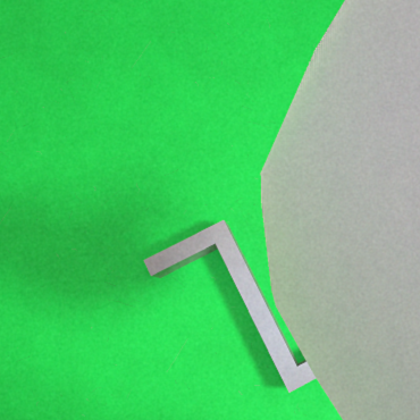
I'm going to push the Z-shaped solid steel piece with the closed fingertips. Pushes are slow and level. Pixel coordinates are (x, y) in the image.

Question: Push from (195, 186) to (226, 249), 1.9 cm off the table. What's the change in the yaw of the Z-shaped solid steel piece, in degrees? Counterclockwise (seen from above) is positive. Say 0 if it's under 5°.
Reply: 0
